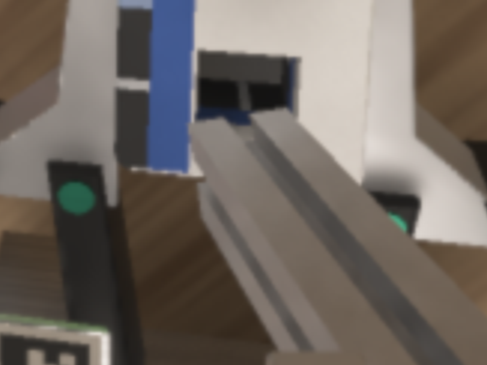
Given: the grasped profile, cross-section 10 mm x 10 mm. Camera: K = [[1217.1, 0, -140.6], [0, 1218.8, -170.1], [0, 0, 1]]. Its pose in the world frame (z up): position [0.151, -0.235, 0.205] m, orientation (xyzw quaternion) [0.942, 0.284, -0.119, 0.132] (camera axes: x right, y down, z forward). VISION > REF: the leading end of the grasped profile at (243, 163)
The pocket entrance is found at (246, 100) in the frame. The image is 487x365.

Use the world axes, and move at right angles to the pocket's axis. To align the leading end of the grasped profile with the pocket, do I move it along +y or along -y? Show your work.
Move right ≈ 1.1 mm, along [0.74, 0.67, -0.06]
Move farther from the camera ≈ -2.1 mm, along [0.67, -0.74, 0.00]
y: 1.1 × 0.67 + -2.1 × -0.74 = 2.3 mm
Final answer: +y
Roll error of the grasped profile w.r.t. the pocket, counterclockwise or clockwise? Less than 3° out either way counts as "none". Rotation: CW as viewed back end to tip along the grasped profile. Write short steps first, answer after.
Across its tip, its midline runs from (194, 170) to (293, 155)
Matched to the pocket, that would run from (194, 162) to (293, 164)
So it's rolled about 10° counterclockwise
Final answer: Counterclockwise
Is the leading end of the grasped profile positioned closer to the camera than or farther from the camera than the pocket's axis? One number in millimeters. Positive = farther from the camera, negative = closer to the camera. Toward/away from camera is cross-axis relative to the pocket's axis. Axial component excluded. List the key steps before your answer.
Tip at (243, 163), pocket at (246, 100)
Gap along the axis ≈ 11.4 mm
Pushed straight in, it lands at (238, 118)
Its miss has a component of 17.7 px farther from the camera
Scale that way ≈ 8.65 px/mm
Offset = 17.7 / 8.65 = 2.0 mm
Final answer: +2.0
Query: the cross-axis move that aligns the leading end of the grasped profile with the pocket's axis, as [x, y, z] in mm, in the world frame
[-0.5, 2.3, -0.1]
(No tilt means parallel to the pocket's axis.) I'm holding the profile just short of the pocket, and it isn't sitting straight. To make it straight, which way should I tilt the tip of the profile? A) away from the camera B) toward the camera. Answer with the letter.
B
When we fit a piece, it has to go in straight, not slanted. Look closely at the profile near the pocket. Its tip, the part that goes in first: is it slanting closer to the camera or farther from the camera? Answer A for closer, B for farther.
B
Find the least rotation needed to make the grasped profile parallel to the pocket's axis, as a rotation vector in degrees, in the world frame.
[11, -7, 0]
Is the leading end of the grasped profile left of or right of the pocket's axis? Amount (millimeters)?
1.1 mm left
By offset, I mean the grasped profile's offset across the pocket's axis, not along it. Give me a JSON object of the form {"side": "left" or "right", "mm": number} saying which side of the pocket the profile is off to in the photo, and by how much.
{"side": "left", "mm": 1.1}
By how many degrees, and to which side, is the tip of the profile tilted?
12° to the left
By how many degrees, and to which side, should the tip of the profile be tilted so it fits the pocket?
12° to the right
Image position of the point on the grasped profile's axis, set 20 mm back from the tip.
(306, 247)
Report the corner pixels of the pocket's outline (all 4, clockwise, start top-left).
(197, 49), (301, 57), (296, 151), (193, 142)
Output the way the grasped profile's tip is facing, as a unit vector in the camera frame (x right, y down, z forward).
[0.05, -0.09, 1.00]
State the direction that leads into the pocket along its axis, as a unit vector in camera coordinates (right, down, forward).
[0.25, -0.17, 0.95]
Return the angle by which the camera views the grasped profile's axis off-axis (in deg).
25
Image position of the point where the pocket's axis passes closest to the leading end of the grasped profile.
(252, 143)
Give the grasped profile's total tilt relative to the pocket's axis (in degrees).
13
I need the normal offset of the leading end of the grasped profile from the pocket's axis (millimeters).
2.3
